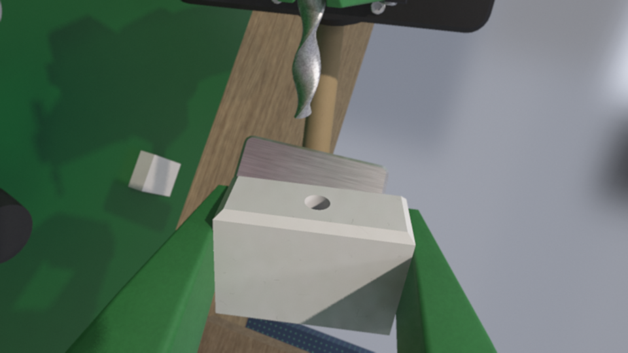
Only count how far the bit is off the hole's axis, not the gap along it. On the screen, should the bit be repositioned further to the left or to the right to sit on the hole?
It should be repositioned further to the right.
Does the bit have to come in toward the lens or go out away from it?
out
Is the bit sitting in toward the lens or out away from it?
in
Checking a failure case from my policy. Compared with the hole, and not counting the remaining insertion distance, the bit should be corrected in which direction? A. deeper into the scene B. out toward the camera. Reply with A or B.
A
